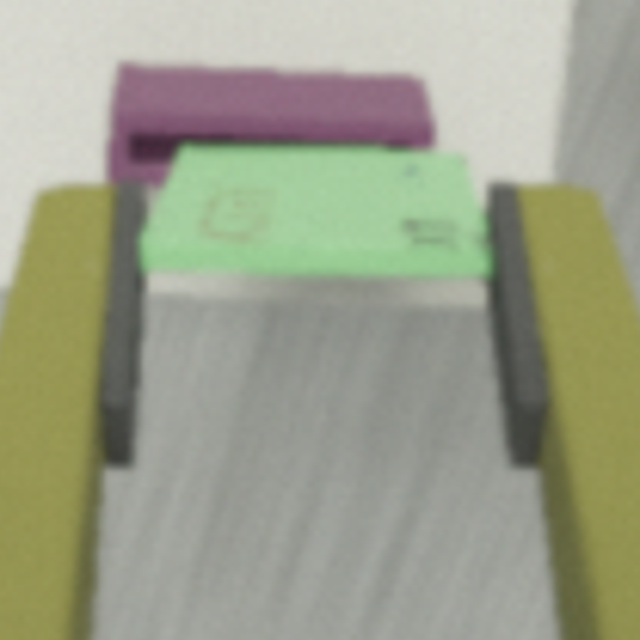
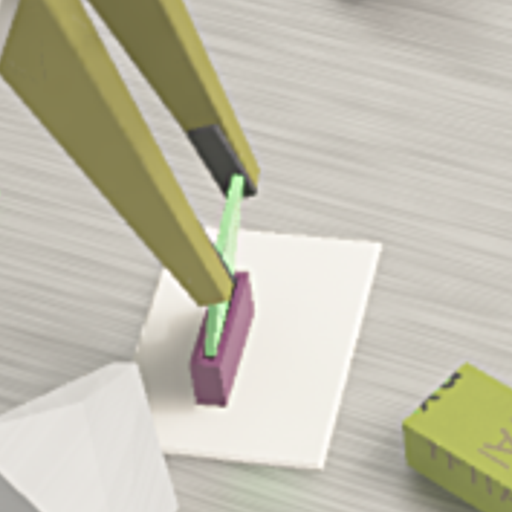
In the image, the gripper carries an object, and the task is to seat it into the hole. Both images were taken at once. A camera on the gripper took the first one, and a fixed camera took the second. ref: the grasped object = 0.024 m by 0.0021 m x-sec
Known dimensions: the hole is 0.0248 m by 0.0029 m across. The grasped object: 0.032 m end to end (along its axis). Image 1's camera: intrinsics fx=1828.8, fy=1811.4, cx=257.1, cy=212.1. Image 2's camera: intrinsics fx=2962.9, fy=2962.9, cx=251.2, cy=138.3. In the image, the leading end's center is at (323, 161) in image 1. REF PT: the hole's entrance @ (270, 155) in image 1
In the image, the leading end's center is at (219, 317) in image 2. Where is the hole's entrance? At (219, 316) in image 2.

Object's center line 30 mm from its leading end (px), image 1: (314, 252)
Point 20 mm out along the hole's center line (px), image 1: (272, 247)
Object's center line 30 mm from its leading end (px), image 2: (227, 219)
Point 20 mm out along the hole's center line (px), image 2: (209, 255)
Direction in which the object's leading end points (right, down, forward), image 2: [-0.07, 0.74, 0.67]
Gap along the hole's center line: 4.9 mm
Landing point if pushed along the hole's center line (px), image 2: (221, 332)
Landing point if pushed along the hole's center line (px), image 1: (321, 141)
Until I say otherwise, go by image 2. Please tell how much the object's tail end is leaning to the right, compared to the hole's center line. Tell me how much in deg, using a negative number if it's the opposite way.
10
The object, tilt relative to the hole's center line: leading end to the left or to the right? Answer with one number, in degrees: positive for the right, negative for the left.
-10
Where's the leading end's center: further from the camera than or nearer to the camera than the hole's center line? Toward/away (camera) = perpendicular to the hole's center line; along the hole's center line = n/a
Nearer
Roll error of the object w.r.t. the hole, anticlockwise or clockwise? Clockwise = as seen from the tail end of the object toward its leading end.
Anticlockwise
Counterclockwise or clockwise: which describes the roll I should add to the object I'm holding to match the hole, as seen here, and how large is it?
Clockwise, 3°.
